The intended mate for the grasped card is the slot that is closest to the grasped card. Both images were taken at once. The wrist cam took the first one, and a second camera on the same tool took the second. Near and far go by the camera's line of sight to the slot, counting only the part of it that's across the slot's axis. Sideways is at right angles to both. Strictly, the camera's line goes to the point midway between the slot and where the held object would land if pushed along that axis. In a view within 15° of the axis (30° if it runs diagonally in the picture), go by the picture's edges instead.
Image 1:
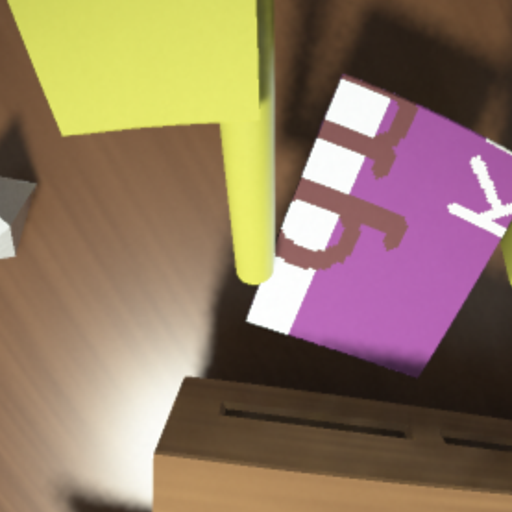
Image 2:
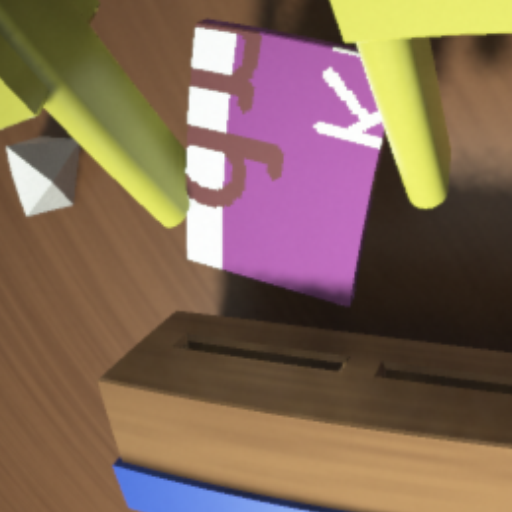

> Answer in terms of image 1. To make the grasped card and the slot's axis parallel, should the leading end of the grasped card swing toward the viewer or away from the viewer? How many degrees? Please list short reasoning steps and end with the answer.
If it were straight, the grasped card would be seen about 71° from end-on
It's seen about 61° from end-on
Its back end leans 71 - 61 = 10° toward the viewer, so its leading end points away from the viewer
=> Toward, 10°
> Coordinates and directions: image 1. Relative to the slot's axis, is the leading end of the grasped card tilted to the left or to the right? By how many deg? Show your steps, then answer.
Leading end at (335, 346)
30 mm back along its center line: (439, 133)
If it were straight, that would be at (377, 114)
The difference has a component of 62.1 px to the right
At about 8.9 px/mm, that's 62.1 / 8.9 = 7.0 mm
Its back end leans asin(7.0 / 30) = 13° that way, so its leading end points to the left
=> Left, 13°
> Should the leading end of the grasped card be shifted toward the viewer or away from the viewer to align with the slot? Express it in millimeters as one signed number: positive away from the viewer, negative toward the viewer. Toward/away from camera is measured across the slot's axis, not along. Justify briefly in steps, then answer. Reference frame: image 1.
Image 1: leading end at (335, 346), slot at (318, 420)
Image 2: leading end at (267, 278), slot at (256, 351)
Let g be the gap along the axis, d the offset away from image 1's camera, and s the offset to the right in image 1
s ≈ 0.3 mm
In image 1 it looks 9.8 mm out along the axis: 0.89 g + 0.46 d = 9.8
In image 2 it looks 2.5 mm across the axis (right is positive): 0.61 d + 0.79 s = 2.5
Solving: g = 9.1 mm, d = 3.7 mm
=> -3.7
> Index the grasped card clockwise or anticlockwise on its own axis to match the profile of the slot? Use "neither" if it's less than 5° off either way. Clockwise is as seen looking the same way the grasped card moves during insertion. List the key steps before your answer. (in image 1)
Across its leading end, its midline runs from (247, 317) to (415, 374)
Matched to the slot, that would run from (247, 317) to (415, 375)
So it's rolled about 1° anticlockwise
=> neither
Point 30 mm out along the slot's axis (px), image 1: (362, 187)
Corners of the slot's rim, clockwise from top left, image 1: (226, 403), (405, 427), (409, 436), (224, 413)
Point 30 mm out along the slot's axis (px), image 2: (244, 122)
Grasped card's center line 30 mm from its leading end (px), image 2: (292, 54)
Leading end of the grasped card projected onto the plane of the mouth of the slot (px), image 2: (272, 339)
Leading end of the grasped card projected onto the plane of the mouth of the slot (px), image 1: (322, 408)
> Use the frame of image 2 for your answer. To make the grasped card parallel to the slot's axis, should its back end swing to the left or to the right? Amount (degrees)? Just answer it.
Left, 5°
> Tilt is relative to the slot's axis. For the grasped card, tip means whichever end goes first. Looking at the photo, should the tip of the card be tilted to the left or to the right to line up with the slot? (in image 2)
To the right.
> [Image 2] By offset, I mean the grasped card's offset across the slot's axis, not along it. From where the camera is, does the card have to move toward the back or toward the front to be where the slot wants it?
front
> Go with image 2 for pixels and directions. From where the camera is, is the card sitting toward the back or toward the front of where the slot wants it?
back
